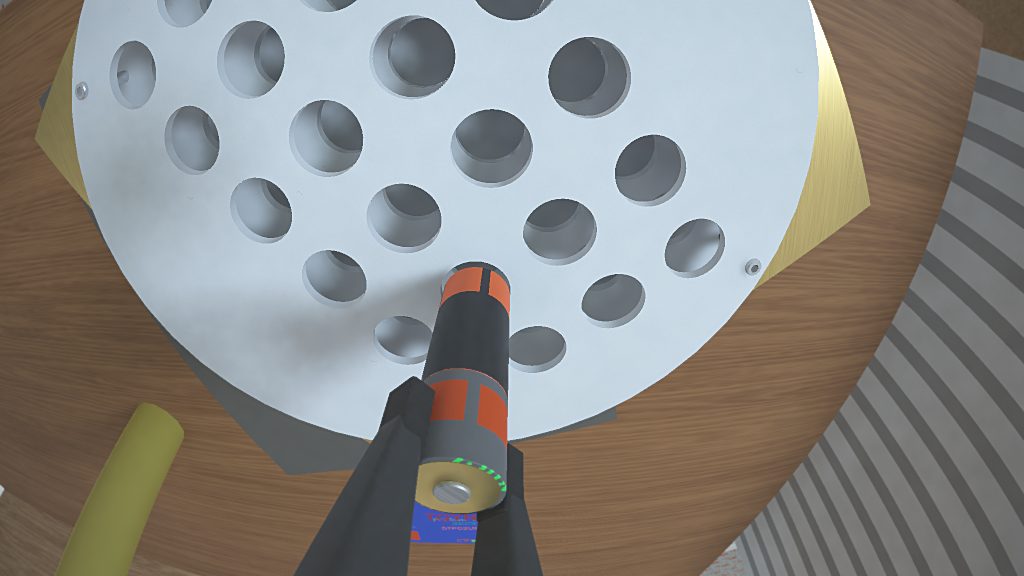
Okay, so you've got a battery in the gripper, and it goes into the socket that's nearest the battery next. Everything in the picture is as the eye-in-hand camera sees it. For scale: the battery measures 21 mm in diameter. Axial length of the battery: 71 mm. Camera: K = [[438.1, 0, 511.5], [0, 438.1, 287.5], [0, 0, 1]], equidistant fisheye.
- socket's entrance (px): [475, 291]
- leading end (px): [476, 295]
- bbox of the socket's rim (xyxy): [440, 261, 510, 319]
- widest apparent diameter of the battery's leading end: 66 px
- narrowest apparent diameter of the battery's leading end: 56 px
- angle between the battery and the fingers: 0°
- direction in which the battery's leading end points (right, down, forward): [0.01, -0.52, 0.85]
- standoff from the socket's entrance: 2.8 mm
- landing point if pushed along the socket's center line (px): [476, 290]
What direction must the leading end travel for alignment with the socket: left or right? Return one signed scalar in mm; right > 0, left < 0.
-0.4
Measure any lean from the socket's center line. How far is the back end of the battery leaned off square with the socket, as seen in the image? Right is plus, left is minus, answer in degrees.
-4°
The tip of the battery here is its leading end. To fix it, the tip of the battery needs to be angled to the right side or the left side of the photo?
It needs to be angled to the left side.
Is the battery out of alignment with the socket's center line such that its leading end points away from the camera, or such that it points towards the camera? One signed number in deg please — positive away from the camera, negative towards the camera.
2
